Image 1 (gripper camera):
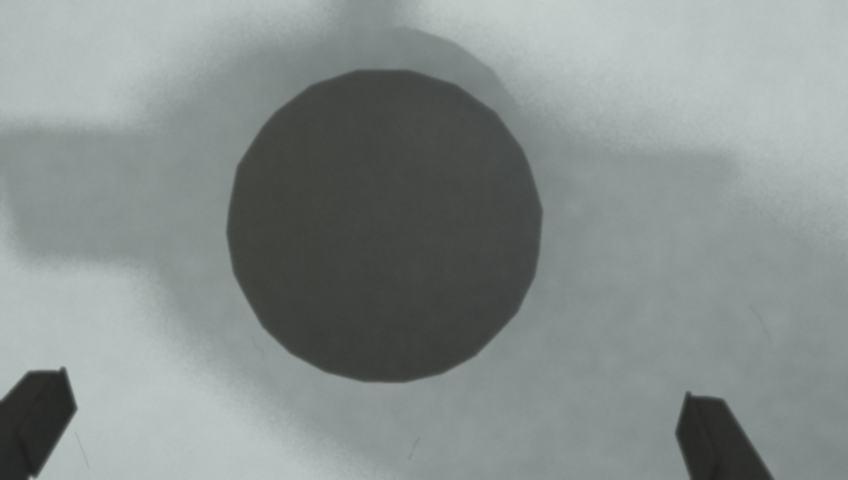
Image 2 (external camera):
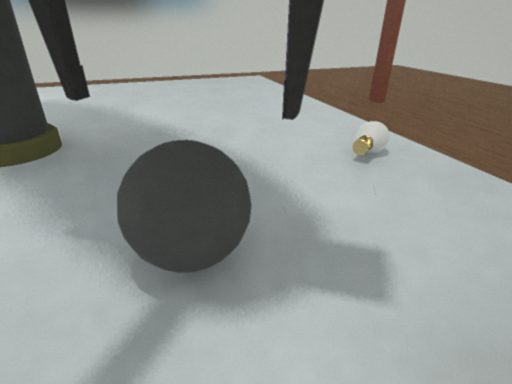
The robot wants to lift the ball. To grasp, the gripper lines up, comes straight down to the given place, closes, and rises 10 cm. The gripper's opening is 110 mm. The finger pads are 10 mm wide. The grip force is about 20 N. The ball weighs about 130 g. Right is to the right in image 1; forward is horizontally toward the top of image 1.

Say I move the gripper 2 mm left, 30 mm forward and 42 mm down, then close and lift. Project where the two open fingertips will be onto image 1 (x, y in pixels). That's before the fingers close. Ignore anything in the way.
(114, 141) and (643, 160)

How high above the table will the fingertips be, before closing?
50 mm

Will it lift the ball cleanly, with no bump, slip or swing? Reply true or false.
false
